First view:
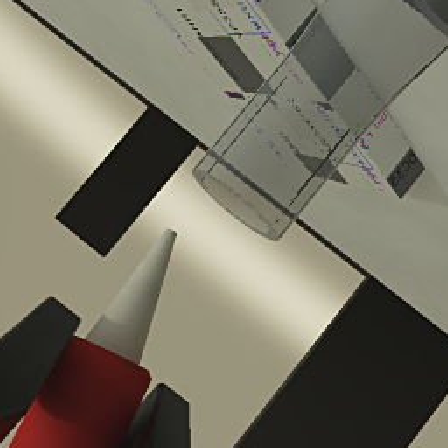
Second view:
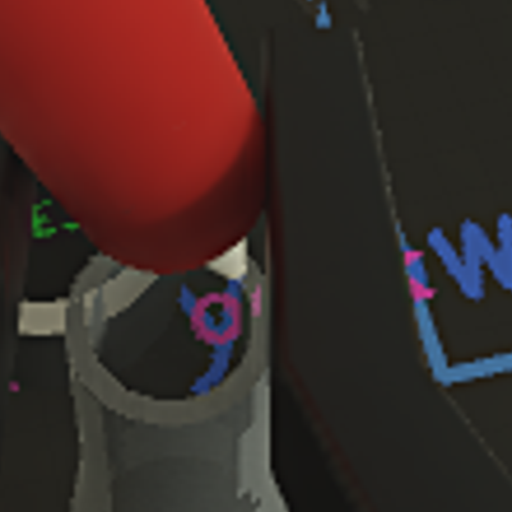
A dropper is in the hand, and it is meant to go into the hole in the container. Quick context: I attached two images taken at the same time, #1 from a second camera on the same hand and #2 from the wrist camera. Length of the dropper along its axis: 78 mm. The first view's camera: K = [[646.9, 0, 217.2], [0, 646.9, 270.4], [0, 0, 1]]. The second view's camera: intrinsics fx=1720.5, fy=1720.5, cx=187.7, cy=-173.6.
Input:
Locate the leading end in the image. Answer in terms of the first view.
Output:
[171, 231]
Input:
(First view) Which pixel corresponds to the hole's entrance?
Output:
[235, 205]
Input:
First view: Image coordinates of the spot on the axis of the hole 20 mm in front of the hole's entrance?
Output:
[157, 301]
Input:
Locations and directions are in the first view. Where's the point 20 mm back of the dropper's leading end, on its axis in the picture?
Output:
[116, 344]
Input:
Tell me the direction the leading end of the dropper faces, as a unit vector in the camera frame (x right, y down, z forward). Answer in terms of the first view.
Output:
[0.42, -0.88, 0.21]
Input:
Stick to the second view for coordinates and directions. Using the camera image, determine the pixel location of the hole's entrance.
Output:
[170, 321]
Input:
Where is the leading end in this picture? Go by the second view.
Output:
[234, 267]
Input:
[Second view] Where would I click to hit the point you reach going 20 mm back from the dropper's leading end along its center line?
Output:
[179, 182]
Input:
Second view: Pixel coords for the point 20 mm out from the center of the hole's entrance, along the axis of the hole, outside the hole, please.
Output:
[165, 205]
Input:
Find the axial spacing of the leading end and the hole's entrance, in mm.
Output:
9.9 mm
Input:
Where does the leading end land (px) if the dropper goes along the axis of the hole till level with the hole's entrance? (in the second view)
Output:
[233, 322]
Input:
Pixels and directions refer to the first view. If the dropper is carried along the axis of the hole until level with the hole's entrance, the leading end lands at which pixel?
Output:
[210, 184]
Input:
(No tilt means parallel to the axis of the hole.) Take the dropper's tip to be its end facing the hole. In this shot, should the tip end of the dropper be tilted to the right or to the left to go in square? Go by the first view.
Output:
It should be tilted to the right.
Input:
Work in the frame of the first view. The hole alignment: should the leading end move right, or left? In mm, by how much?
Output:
Right, 5.3 mm
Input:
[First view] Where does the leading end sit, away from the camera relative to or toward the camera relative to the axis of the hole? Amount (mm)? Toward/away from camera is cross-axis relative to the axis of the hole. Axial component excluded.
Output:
Toward, 0.6 mm
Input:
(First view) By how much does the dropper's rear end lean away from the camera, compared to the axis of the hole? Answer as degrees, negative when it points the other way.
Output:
-8
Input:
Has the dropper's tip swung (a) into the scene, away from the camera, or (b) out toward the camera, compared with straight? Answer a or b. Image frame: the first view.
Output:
a
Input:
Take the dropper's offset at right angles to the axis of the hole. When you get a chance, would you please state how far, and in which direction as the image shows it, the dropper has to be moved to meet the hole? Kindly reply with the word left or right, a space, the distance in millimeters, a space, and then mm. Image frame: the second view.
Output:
left 5.4 mm
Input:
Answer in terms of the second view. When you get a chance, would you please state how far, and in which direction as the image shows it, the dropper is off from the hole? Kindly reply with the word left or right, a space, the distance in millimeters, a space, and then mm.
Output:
right 5.4 mm
